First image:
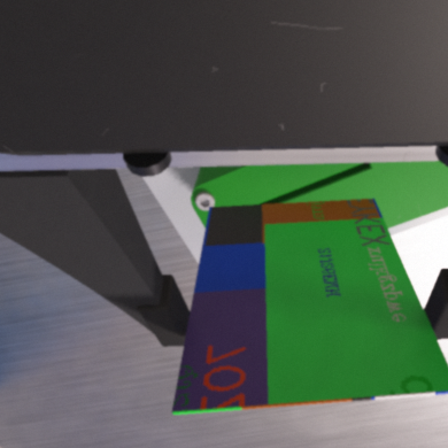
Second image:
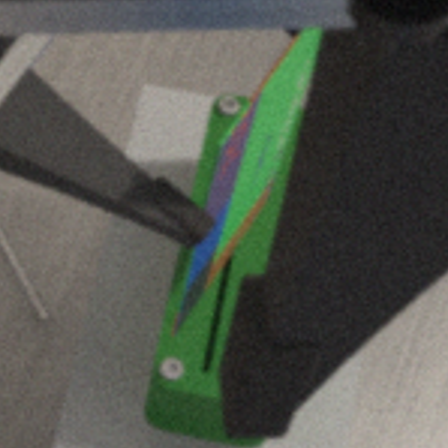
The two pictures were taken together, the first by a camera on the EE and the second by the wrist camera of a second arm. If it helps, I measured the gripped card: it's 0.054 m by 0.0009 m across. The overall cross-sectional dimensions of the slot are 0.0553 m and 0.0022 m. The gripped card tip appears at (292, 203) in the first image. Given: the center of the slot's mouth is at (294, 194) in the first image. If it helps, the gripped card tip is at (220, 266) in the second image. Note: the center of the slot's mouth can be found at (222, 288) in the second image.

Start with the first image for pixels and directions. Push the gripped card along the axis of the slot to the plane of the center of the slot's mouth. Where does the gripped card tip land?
(291, 187)
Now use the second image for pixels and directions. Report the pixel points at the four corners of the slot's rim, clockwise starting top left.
(234, 209), (241, 211), (209, 372), (201, 370)
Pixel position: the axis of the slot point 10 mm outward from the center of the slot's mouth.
(227, 272)
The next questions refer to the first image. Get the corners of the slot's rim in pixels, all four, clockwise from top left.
(222, 218), (368, 161), (370, 167), (225, 224)
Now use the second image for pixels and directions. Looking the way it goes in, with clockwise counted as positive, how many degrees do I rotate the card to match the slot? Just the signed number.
-20
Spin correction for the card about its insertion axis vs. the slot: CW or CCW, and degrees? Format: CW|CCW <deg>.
CCW 20
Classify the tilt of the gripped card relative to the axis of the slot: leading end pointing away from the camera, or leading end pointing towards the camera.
Towards
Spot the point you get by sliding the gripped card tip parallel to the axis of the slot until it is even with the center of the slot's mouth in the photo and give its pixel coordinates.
(214, 286)
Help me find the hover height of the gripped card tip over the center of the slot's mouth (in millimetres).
12.4 mm
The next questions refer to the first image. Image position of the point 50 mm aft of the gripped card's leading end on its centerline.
(303, 291)
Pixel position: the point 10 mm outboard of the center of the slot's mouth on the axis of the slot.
(294, 207)
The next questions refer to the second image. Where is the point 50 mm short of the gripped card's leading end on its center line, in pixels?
(252, 160)
